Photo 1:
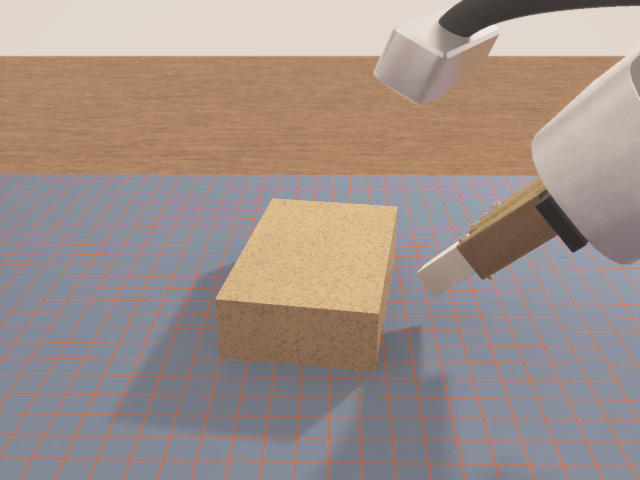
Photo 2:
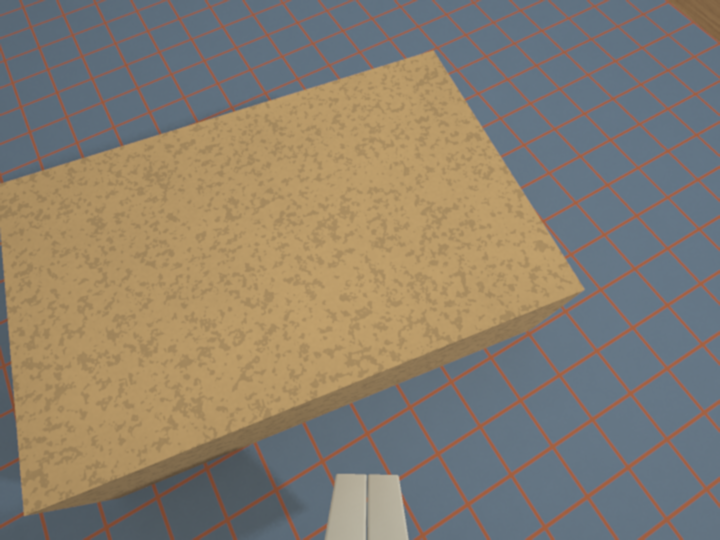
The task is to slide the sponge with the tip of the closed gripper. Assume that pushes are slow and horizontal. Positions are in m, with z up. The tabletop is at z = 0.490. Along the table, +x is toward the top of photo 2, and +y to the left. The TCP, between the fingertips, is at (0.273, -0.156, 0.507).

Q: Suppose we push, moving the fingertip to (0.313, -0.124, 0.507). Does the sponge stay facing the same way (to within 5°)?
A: No.

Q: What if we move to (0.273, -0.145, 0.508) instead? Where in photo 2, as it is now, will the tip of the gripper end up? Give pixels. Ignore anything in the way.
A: (312, 504)

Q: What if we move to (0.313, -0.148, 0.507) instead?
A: (331, 306)
